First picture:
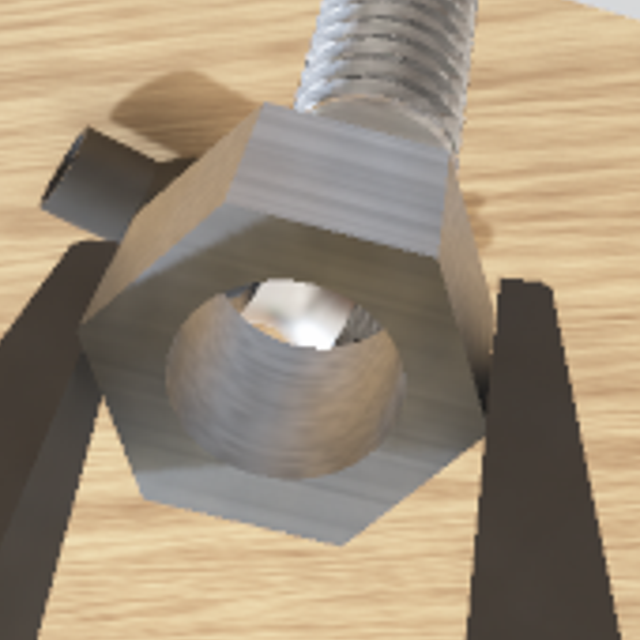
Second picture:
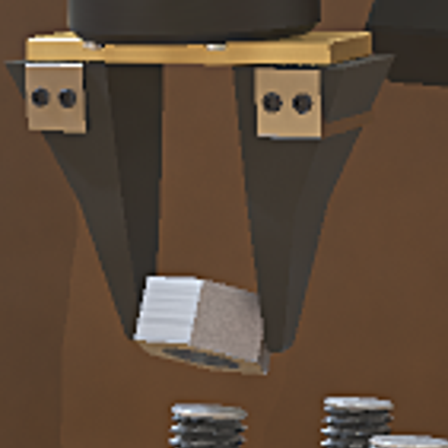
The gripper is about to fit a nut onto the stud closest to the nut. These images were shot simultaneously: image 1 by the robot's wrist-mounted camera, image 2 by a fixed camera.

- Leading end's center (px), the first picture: [317, 260]
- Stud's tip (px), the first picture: [369, 166]
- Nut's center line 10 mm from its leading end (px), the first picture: [299, 328]
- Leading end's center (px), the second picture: [201, 358]
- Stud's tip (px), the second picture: [209, 408]
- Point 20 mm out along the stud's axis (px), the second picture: [214, 330]
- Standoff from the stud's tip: 12.7 mm
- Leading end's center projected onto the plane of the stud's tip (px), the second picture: [198, 407]
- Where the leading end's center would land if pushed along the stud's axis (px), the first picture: [339, 164]

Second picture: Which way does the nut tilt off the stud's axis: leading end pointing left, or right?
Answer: Left

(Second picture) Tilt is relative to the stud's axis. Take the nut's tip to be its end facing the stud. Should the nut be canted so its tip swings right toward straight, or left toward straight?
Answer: Right

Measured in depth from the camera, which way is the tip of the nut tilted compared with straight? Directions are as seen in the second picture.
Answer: Toward the camera

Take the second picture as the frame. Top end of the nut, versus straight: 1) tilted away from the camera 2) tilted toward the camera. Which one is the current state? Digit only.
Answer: 1

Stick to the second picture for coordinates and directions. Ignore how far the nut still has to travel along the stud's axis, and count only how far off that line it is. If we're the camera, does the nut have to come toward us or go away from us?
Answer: toward us

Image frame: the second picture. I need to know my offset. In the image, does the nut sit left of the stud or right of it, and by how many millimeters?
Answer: Left of it, 2.9 mm

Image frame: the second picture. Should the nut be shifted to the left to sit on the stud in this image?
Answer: No
